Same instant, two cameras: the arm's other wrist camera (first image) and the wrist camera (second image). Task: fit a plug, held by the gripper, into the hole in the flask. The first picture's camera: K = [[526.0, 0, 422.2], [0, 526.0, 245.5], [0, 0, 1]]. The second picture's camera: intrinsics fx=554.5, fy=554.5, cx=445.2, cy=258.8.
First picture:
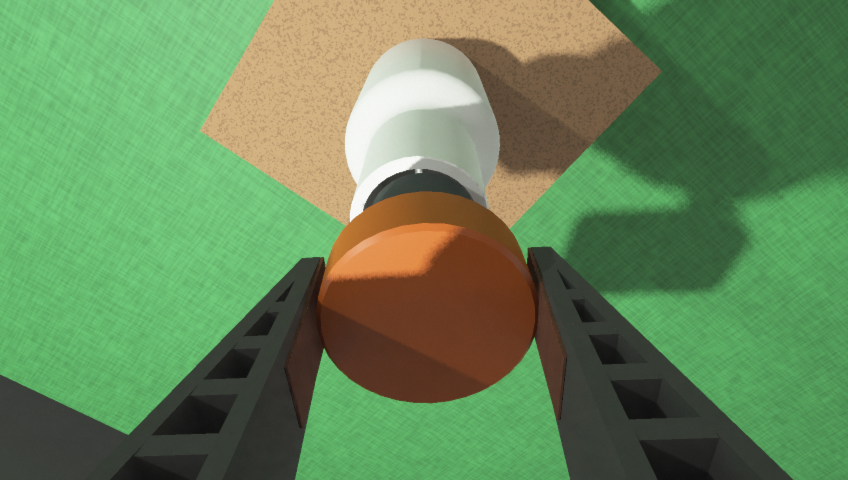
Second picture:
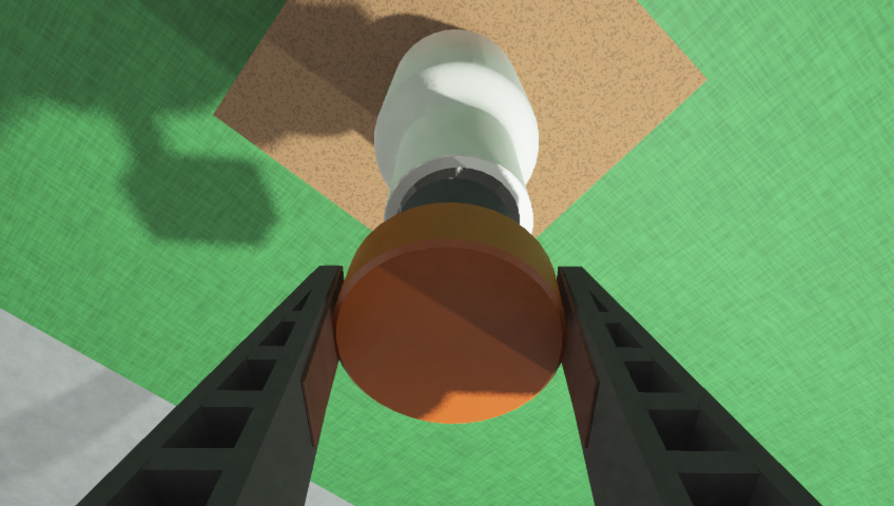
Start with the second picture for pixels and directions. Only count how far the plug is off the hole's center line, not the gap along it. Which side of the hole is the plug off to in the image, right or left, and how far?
Left, 0.8 mm
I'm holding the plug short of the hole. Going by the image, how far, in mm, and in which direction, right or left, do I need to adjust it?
0.8 mm, right
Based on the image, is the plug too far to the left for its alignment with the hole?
Yes
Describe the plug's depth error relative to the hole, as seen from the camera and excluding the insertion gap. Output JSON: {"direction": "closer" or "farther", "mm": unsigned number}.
{"direction": "farther", "mm": 0.7}
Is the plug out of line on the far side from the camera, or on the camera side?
On the far side from the camera, 0.7 mm.
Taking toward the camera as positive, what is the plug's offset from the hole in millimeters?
-0.7 mm
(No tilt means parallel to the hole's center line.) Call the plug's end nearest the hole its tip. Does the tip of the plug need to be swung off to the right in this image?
No.
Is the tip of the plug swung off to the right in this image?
Yes.
